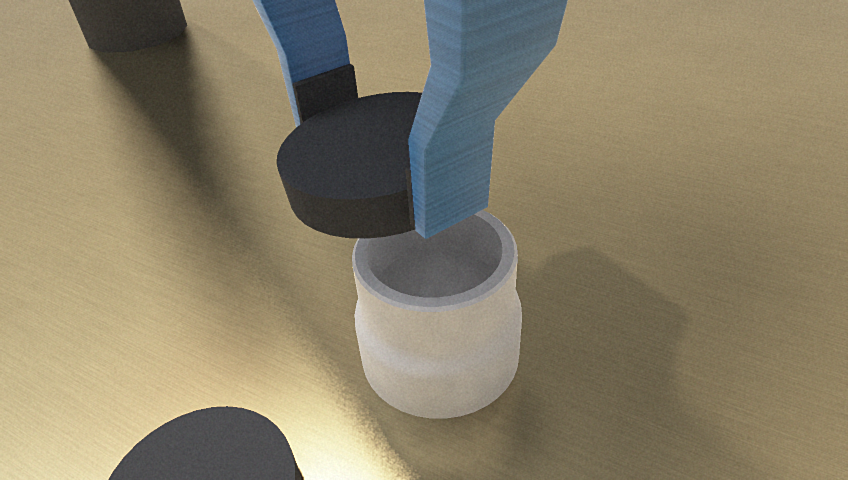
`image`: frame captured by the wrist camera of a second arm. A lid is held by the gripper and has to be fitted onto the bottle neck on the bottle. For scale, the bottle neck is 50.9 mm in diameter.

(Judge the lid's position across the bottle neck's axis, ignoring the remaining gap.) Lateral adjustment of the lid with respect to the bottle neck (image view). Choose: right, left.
Right
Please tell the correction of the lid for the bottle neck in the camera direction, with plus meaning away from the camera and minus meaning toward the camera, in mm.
-3.6 mm
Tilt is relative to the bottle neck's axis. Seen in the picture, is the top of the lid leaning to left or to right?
left
